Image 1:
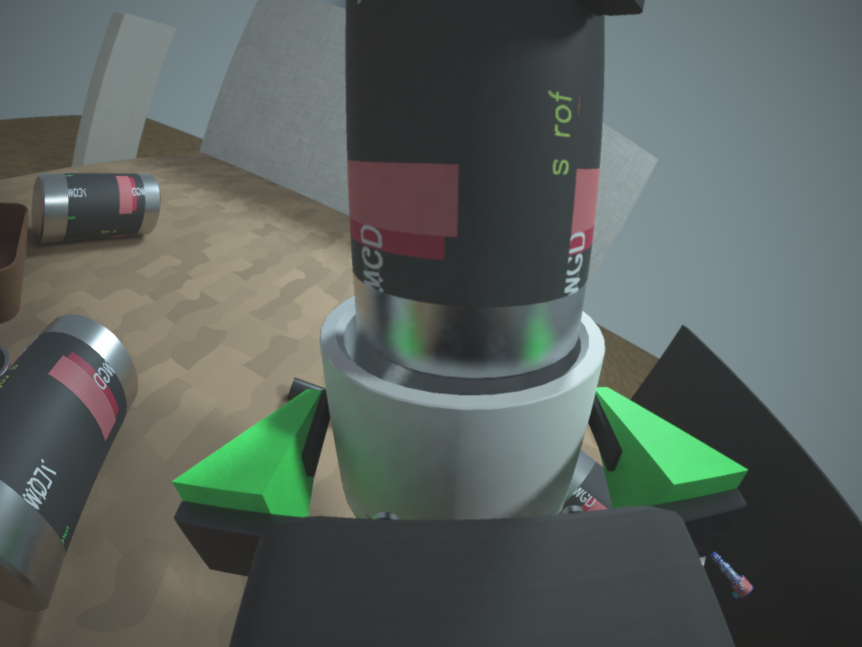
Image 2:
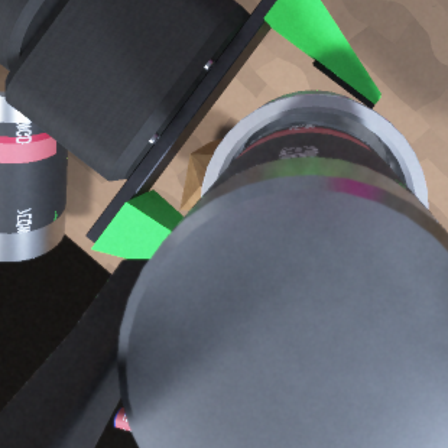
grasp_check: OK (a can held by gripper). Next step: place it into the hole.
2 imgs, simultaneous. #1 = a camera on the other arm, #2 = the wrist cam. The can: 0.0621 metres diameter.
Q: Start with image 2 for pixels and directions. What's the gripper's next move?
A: It's lined up and straight, so slide it straight in.
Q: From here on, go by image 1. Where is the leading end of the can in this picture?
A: [467, 324]
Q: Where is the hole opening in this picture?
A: [463, 322]
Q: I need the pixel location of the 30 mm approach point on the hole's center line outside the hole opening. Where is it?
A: [466, 218]
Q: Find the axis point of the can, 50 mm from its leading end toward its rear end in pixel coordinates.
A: [473, 141]
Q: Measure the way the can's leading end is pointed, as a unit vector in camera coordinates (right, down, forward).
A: [0.00, 0.90, 0.43]
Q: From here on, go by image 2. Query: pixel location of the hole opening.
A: [314, 207]
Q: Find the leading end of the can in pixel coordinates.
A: [308, 208]
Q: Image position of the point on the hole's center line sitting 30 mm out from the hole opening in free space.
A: [315, 228]
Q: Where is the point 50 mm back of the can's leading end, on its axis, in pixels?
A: [309, 246]
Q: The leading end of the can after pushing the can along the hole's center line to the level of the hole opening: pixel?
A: [308, 208]
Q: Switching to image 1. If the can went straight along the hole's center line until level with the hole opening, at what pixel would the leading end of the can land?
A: [467, 324]
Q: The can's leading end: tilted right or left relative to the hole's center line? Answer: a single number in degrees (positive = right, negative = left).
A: 0.0
